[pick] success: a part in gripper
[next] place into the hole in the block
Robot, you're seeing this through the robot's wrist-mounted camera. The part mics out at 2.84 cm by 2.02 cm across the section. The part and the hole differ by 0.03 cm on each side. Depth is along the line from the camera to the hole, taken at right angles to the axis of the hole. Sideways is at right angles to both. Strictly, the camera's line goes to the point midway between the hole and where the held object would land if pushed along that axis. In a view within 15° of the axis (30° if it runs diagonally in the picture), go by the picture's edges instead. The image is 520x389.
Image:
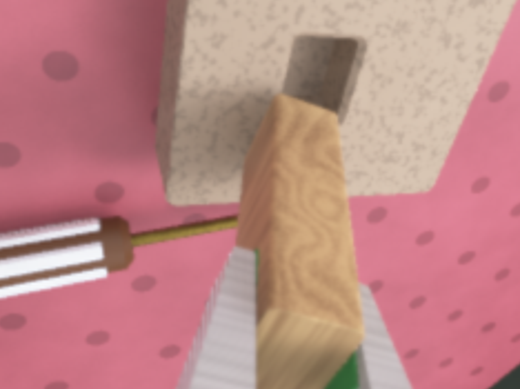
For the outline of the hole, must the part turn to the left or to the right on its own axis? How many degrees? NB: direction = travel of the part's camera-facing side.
11° left
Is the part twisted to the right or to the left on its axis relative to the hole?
right
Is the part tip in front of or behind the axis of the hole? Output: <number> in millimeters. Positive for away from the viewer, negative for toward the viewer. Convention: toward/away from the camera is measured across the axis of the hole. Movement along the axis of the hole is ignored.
8.2
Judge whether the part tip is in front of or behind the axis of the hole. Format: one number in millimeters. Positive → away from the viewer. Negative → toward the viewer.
8.2
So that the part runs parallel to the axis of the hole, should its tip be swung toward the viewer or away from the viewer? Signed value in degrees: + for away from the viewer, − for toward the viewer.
-10
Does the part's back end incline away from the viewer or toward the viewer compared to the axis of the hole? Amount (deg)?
10° toward
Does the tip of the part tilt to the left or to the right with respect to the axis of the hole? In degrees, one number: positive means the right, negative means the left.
15
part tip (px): (289, 139)
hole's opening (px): (318, 84)
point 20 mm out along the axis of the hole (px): (343, 121)
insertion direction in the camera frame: [-0.30, -0.59, 0.75]
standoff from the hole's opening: 5.5 mm
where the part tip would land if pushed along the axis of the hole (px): (284, 129)
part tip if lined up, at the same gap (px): (325, 93)
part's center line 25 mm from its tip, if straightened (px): (317, 193)
